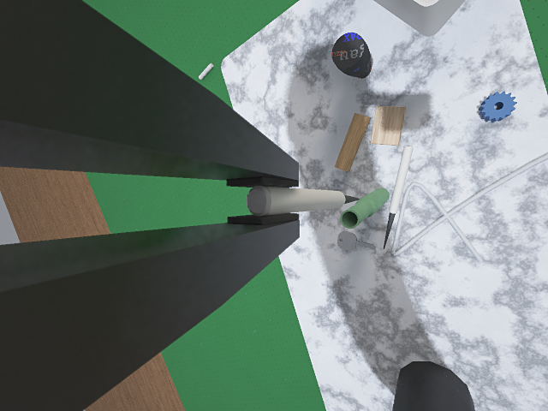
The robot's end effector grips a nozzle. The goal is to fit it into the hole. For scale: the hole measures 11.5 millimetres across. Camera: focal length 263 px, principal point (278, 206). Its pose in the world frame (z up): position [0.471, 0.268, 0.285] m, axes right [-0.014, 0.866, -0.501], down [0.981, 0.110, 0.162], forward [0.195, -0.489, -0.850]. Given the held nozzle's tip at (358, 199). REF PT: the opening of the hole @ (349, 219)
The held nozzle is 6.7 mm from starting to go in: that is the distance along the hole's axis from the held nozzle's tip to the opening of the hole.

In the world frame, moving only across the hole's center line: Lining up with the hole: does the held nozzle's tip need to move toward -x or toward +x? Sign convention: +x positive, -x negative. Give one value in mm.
+16.4
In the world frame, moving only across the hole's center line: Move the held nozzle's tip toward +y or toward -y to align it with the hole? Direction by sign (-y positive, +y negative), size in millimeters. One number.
+6.7
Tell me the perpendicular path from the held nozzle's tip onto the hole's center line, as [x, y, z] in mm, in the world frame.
[16.4, -6.7, 0.0]
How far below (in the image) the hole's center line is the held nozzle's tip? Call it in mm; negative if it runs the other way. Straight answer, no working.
-16.3
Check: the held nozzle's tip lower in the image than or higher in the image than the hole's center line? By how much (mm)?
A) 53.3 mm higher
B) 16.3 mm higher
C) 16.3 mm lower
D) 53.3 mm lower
B
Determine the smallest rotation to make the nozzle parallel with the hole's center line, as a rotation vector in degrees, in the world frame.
[-1, 8, 0]
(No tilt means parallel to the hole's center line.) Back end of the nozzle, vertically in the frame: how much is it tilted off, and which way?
8°, up
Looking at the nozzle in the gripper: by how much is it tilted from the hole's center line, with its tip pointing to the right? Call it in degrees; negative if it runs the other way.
+1
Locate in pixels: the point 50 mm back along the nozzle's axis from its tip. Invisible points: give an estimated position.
(334, 199)
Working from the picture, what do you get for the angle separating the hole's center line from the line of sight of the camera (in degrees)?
19 degrees
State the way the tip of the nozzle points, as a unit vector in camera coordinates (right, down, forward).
[0.51, -0.03, 0.86]
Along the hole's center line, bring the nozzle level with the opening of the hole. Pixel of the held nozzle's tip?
(360, 197)
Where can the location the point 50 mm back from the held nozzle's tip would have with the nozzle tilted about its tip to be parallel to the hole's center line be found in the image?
(335, 212)
